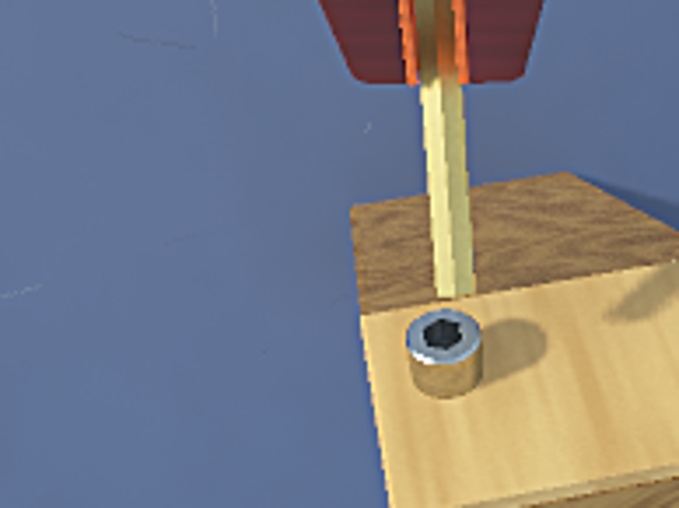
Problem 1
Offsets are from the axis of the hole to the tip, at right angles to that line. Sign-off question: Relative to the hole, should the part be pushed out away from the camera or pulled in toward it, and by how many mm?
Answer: Out away from the camera, 3 mm
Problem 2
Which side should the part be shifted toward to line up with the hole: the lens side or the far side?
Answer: the far side
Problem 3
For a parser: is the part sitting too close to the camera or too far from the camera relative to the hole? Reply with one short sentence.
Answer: It is too close to the camera.
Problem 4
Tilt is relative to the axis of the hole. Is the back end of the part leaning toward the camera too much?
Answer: No
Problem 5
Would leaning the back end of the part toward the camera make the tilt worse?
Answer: No
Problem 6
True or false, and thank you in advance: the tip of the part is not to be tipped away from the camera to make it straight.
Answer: False
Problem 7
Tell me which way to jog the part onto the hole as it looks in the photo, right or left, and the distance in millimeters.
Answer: Left, 2 millimeters
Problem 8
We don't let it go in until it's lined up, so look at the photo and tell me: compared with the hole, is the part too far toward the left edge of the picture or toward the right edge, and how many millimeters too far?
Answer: Toward the right edge, 2 mm
